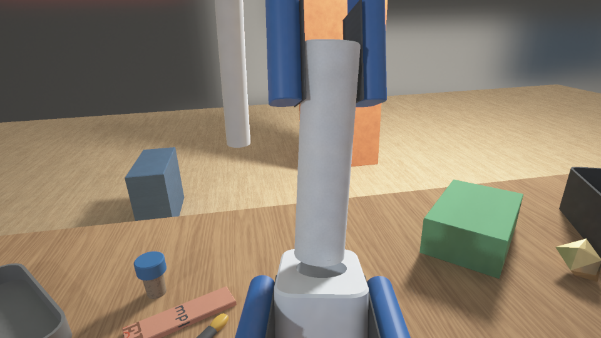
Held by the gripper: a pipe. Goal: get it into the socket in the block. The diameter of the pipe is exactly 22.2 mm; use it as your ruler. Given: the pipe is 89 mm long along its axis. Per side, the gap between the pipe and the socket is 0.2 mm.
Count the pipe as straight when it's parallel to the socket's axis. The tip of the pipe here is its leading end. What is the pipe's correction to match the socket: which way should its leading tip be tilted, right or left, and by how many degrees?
Right, 3 degrees
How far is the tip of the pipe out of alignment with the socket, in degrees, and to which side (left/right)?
3 degrees, left
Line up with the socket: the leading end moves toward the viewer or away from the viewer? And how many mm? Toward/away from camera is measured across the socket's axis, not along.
toward, 0.9 mm
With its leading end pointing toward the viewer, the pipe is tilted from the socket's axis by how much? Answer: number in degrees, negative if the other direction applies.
-6
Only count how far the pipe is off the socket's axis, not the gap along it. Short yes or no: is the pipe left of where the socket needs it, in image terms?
Yes
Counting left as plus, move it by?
-1.0 mm
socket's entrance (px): (321, 267)
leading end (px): (319, 254)
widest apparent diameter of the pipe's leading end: 50 px
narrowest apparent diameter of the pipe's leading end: 22 px
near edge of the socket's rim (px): (321, 277)
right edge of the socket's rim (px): (346, 267)
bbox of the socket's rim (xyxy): [296, 258, 346, 277]
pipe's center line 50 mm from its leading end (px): (325, 143)
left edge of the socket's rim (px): (296, 267)
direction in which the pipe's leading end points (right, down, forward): [-0.04, 0.97, 0.23]
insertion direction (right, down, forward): [0.01, 0.99, 0.13]
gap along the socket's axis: 5.7 mm
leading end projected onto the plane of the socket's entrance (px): (319, 266)
